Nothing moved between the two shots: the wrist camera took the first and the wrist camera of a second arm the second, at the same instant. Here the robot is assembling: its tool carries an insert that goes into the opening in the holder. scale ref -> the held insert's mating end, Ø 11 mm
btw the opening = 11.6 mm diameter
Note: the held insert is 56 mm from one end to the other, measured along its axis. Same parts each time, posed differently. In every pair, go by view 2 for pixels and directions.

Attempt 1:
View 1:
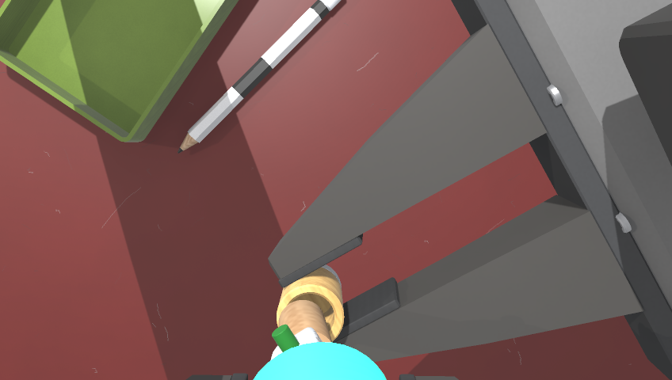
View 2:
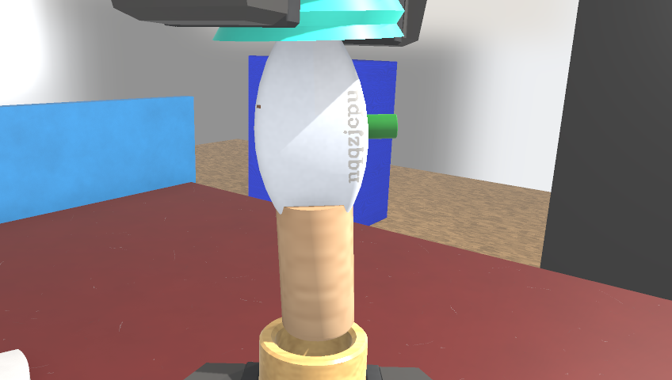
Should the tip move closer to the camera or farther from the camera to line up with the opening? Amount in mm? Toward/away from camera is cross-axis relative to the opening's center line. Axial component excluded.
closer, 2 mm
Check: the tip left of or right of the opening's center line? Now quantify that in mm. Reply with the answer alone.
right, 1 mm
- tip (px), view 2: [318, 321]
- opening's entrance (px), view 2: [313, 334]
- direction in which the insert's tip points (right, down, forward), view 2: [0.02, 0.95, 0.30]
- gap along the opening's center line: 1 mm

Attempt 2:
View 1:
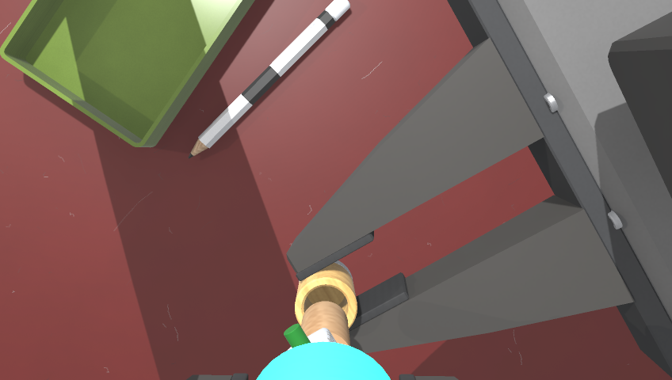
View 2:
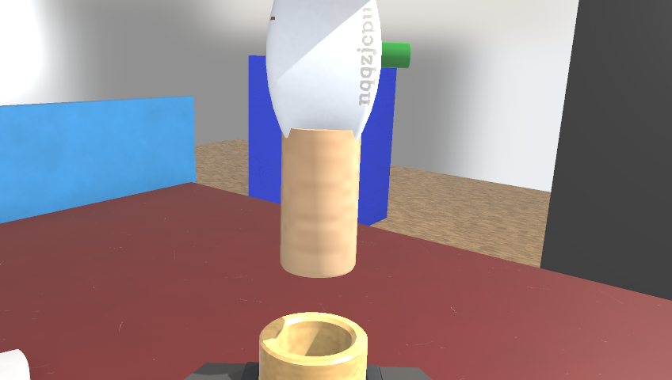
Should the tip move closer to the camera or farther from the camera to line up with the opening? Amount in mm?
0 mm
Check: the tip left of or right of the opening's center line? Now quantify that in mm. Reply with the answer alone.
0 mm
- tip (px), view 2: [317, 264]
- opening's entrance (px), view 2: [313, 334]
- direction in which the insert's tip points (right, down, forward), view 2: [-0.03, 0.98, 0.21]
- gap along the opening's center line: 11 mm

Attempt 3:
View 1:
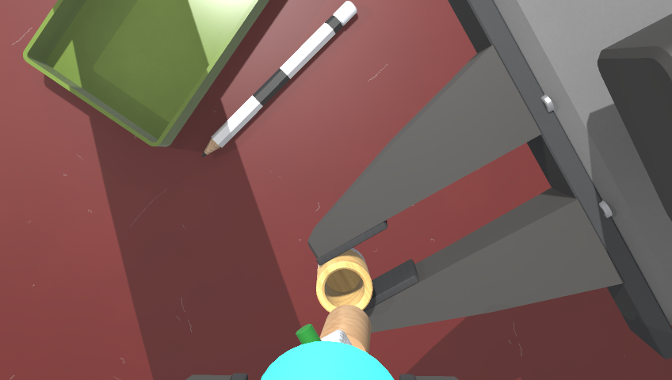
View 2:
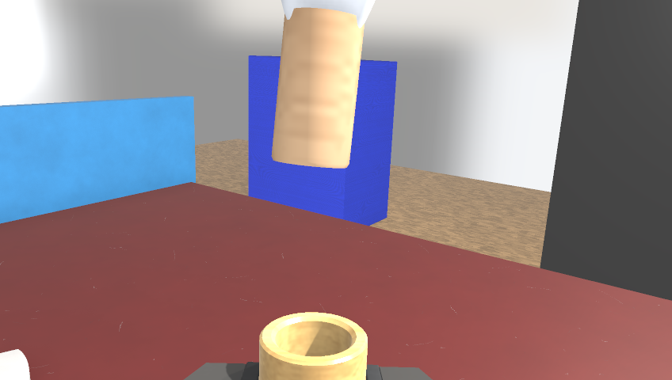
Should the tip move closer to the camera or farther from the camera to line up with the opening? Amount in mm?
closer, 1 mm
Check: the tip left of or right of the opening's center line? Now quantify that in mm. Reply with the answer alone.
left, 1 mm
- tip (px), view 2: [310, 163]
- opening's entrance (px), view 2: [313, 334]
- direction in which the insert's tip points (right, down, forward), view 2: [-0.11, 0.99, 0.11]
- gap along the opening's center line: 26 mm
